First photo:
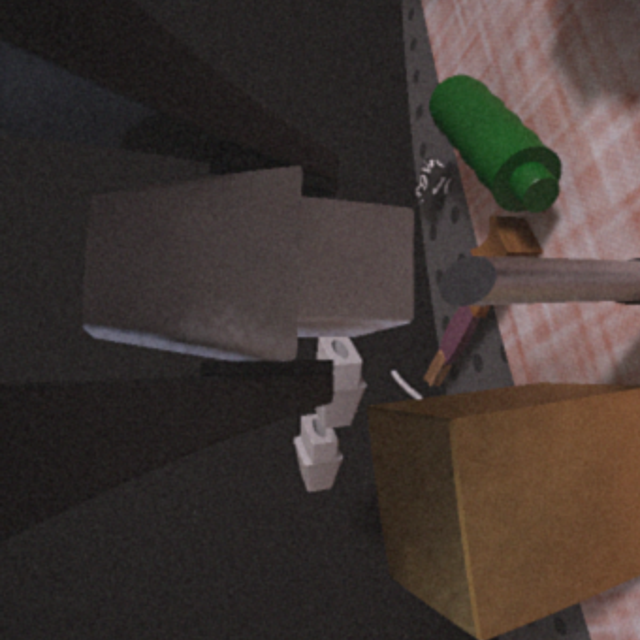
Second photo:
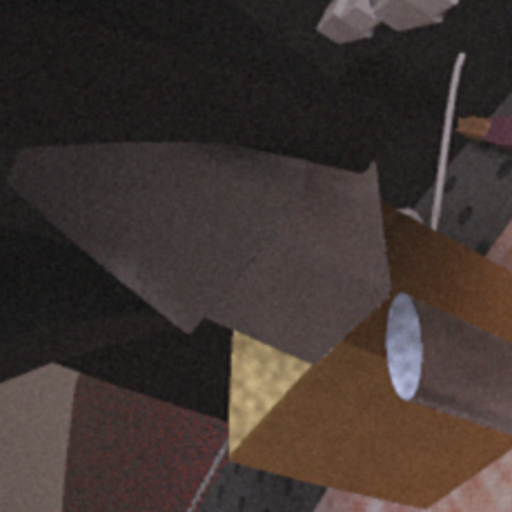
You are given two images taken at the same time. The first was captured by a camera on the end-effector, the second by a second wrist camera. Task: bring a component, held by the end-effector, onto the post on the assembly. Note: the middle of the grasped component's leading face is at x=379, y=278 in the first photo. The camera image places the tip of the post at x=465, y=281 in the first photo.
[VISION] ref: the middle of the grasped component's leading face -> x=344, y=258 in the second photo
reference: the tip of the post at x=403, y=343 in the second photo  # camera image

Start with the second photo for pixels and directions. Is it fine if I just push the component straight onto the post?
Not yet. Tilt the component's back end 3 deg toward the bottom of the picture and 3 deg away from the viewer, pivoting on its leading end. Shift the component 0.0083 m toward the bottom of the picture and 0.0066 m toward the viewer. Then slide it straight on.
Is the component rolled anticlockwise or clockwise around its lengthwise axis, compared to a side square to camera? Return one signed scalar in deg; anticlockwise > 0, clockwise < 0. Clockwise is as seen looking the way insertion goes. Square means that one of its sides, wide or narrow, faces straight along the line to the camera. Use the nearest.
-34
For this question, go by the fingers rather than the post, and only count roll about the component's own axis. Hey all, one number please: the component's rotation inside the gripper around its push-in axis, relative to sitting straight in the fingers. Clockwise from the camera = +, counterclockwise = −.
-2°
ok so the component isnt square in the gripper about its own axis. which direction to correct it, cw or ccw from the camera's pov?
cw
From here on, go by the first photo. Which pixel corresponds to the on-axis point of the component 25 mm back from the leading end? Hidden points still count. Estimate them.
x=242, y=273
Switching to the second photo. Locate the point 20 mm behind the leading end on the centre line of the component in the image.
x=237, y=198
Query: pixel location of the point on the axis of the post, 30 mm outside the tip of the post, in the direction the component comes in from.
x=231, y=271
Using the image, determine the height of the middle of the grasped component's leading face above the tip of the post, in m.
0.0120
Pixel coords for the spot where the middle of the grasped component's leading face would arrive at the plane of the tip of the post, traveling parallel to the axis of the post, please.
x=404, y=287
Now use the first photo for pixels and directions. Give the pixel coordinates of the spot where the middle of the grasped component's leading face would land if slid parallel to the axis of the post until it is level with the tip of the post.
x=437, y=277
